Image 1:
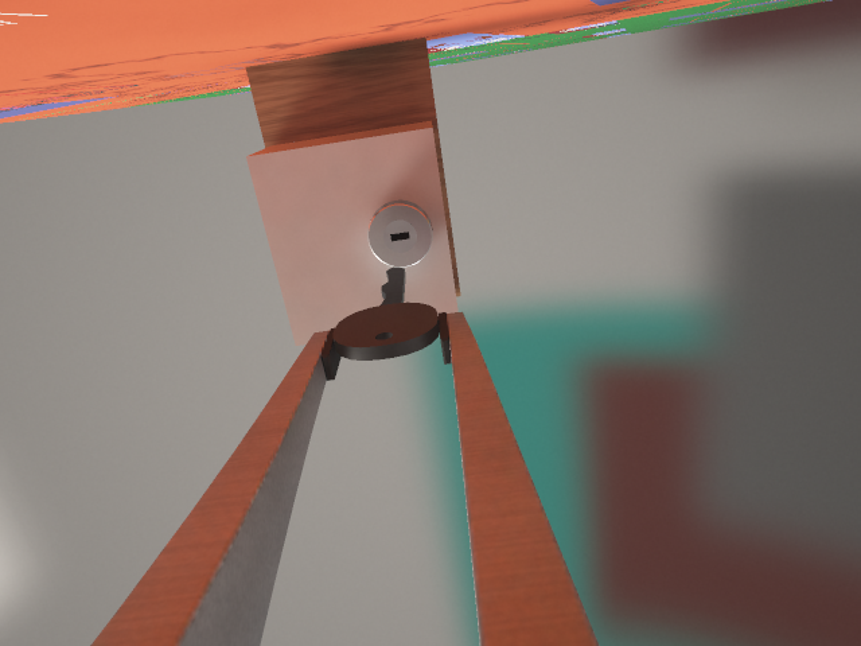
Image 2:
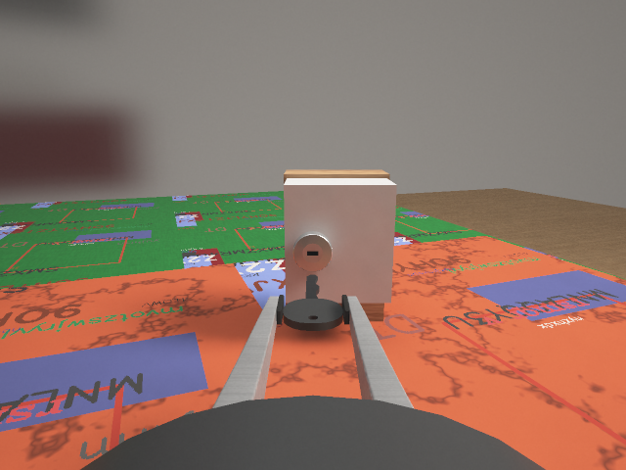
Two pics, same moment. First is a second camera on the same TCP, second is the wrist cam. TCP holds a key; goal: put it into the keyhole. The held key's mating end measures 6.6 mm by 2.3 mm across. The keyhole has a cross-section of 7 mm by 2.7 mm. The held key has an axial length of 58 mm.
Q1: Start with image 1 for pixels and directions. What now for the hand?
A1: It's lined up and straight, so slide it straight in.
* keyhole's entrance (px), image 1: (400, 236)
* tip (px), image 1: (394, 270)
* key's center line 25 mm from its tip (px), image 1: (391, 299)
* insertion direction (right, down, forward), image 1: [-0.01, -0.39, 0.92]
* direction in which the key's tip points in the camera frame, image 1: [-0.02, -0.39, 0.92]
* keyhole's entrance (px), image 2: (312, 253)
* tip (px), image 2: (312, 276)
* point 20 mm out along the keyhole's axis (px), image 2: (312, 263)
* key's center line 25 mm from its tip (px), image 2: (312, 294)
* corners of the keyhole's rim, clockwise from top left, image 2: (307, 251), (318, 251), (318, 255), (307, 255)
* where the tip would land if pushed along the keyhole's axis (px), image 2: (312, 253)
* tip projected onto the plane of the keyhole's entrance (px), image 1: (399, 236)
